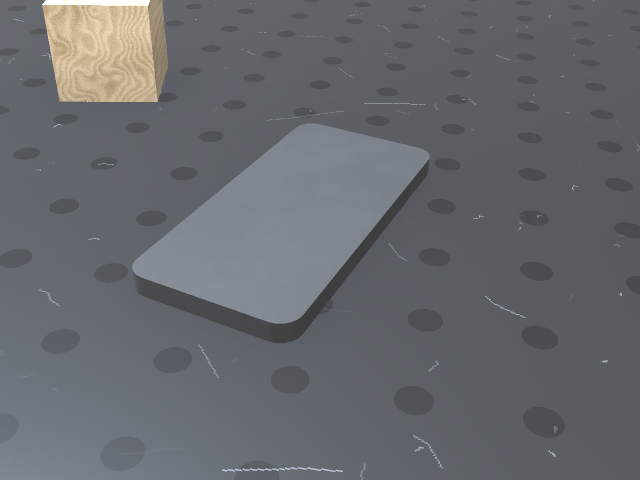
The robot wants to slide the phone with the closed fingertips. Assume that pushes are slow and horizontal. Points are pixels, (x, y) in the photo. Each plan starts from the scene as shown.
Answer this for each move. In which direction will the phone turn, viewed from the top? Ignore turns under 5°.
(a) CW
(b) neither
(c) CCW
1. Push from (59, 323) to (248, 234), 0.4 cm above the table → b
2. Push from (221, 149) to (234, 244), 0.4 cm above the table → c
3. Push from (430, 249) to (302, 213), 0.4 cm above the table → b
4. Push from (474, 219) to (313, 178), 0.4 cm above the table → c
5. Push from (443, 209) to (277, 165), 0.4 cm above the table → c
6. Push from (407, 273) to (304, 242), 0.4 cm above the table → a
